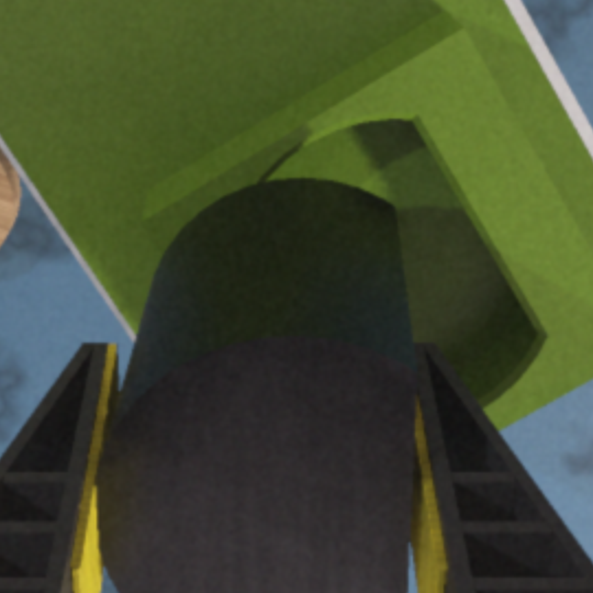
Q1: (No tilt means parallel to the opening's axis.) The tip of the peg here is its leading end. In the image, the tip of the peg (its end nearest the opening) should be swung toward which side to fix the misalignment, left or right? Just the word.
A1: left
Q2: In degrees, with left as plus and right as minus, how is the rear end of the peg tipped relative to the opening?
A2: +4°
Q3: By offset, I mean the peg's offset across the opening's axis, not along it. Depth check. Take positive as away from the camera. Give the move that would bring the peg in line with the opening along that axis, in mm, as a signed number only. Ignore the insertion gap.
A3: -1.9
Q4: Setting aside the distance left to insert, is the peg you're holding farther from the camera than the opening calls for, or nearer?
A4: Farther
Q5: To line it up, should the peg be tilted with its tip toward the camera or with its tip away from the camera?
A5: Tilt it 4° with its tip away from the camera.
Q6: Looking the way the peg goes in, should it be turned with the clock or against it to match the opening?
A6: Against it
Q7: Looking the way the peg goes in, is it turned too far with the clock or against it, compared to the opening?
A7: With it
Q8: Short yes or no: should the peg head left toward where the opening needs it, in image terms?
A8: No
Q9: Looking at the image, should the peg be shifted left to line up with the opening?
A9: No
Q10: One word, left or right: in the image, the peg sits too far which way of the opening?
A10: left
